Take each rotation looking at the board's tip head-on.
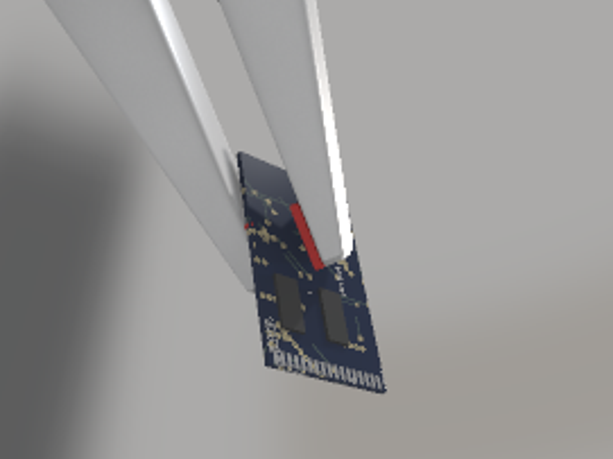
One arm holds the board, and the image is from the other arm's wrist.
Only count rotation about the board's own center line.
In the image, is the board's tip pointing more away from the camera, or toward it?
toward

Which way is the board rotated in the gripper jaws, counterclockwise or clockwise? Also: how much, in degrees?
28° counterclockwise

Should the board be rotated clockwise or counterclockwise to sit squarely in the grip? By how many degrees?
28° clockwise
